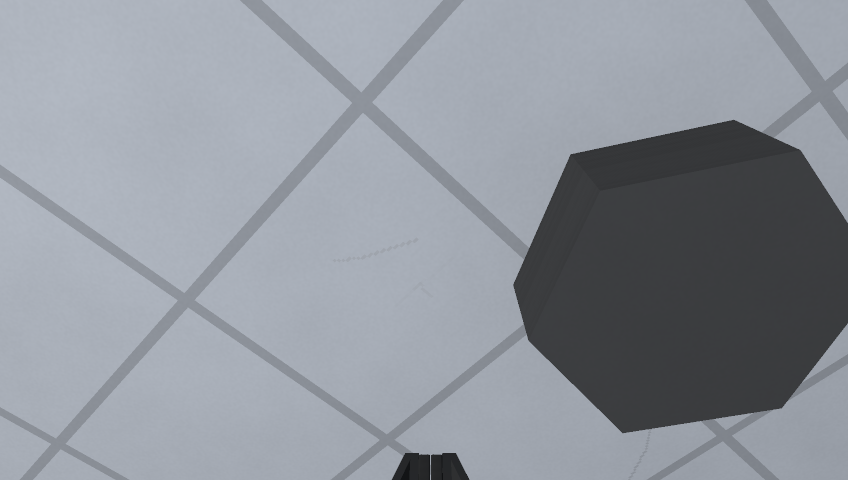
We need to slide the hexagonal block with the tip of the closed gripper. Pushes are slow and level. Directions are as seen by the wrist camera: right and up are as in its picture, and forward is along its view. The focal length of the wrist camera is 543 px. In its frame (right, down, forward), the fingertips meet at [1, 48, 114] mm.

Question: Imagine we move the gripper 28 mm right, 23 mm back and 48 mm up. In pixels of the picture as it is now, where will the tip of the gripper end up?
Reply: [598, 236]

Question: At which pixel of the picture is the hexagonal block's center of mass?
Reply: [676, 281]

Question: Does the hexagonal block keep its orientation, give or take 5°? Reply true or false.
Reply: false

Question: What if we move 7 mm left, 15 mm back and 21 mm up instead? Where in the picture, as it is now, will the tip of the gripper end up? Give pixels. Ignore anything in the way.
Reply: [393, 387]
